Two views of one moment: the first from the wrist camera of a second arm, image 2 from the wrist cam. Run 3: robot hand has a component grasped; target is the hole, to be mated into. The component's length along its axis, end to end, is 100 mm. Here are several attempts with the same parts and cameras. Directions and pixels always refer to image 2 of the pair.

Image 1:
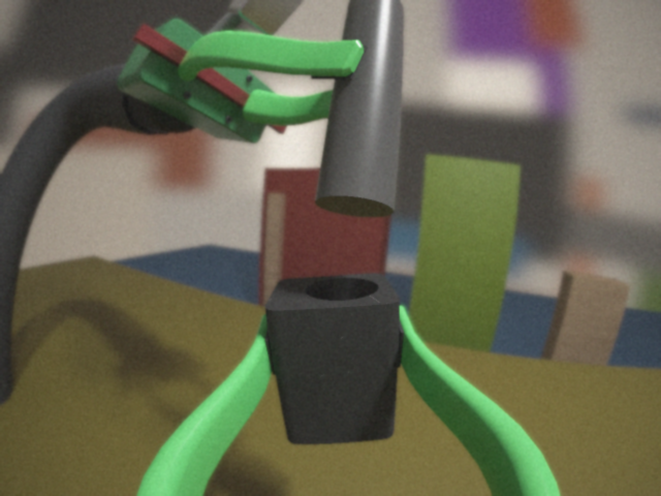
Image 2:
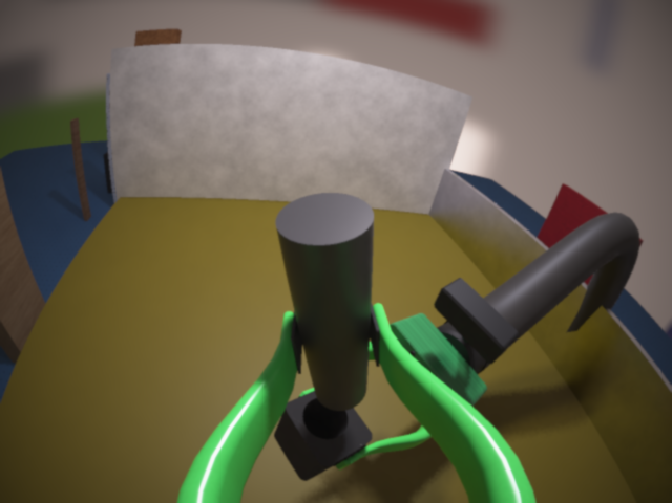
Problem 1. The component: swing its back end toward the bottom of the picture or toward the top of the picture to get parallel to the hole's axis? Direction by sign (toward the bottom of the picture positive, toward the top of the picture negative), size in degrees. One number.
0
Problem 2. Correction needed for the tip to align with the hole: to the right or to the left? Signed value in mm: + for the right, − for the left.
-0.1
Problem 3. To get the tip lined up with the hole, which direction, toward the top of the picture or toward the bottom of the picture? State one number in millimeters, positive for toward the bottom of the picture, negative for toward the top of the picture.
6.7

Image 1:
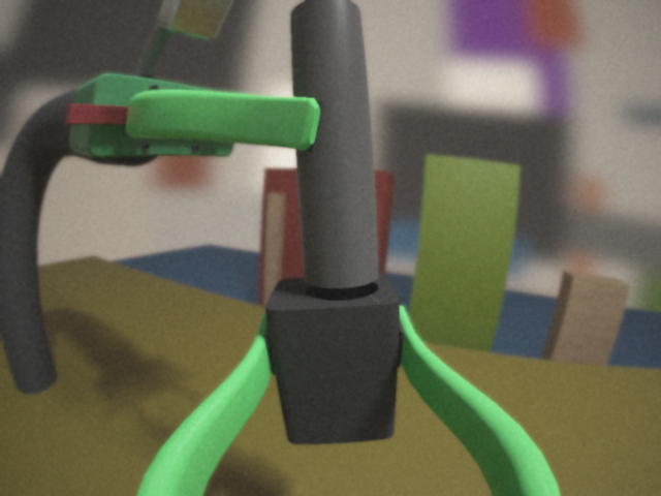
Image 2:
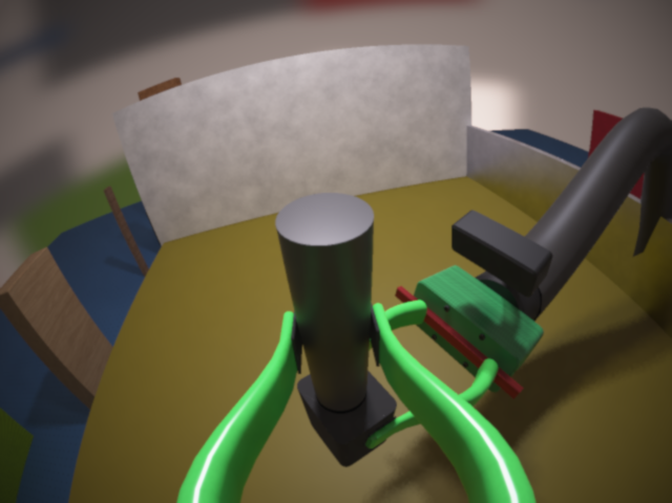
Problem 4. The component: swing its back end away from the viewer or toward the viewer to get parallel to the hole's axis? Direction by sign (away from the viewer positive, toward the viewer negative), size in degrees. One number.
0
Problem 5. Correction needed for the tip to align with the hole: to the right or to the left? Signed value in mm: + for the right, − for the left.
0.0
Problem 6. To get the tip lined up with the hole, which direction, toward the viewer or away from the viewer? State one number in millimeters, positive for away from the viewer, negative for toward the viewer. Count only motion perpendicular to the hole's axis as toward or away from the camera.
0.0

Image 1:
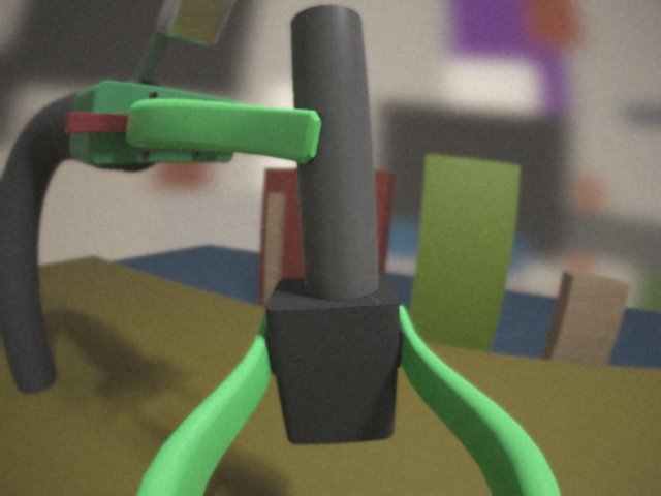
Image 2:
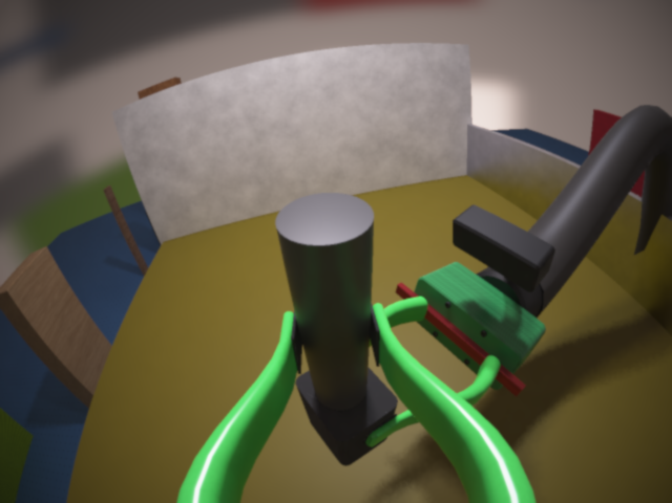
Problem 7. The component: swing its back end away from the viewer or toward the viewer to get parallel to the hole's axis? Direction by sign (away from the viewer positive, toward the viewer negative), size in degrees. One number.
0
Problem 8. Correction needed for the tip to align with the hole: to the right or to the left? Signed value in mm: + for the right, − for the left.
0.0
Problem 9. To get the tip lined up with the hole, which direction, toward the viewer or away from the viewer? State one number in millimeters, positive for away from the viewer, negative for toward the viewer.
0.0

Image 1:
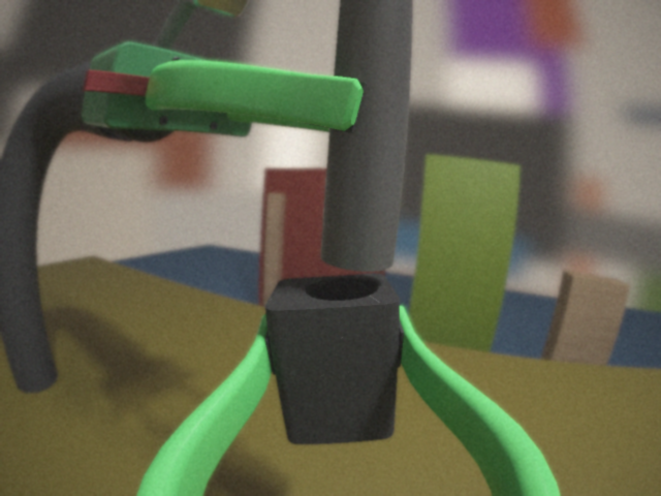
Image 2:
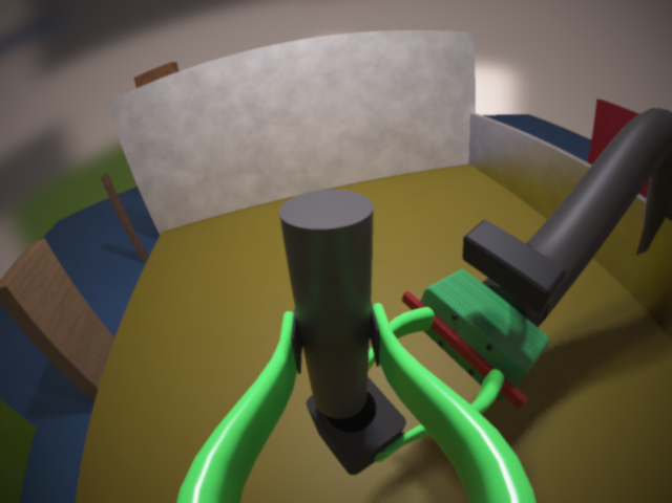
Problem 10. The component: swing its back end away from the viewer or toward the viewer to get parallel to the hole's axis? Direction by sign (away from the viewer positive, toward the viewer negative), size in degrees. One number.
-9
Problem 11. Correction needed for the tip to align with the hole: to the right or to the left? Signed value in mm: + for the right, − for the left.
4.9
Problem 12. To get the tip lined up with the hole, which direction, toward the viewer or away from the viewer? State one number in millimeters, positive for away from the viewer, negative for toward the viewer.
-4.2

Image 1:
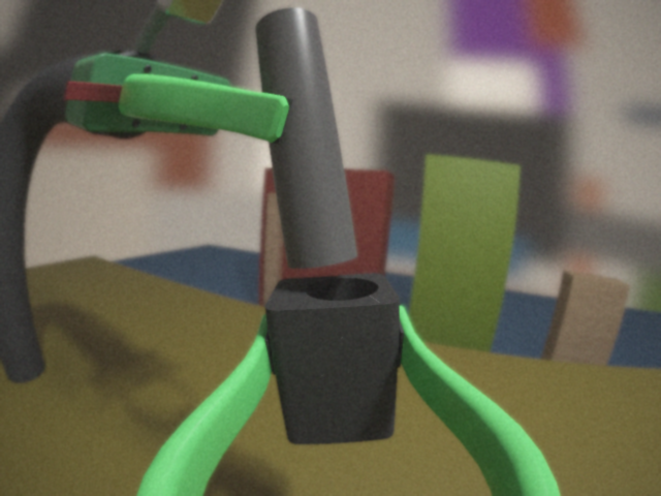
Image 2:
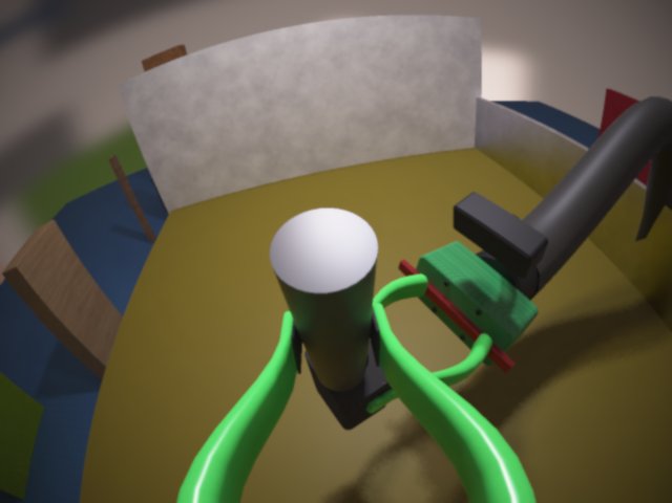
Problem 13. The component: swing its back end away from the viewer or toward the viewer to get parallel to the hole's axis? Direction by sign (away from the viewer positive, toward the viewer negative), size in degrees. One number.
7
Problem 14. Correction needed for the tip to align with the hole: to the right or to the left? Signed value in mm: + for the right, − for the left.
2.7
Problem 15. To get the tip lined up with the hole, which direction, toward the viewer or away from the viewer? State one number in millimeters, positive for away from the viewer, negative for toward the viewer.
8.9
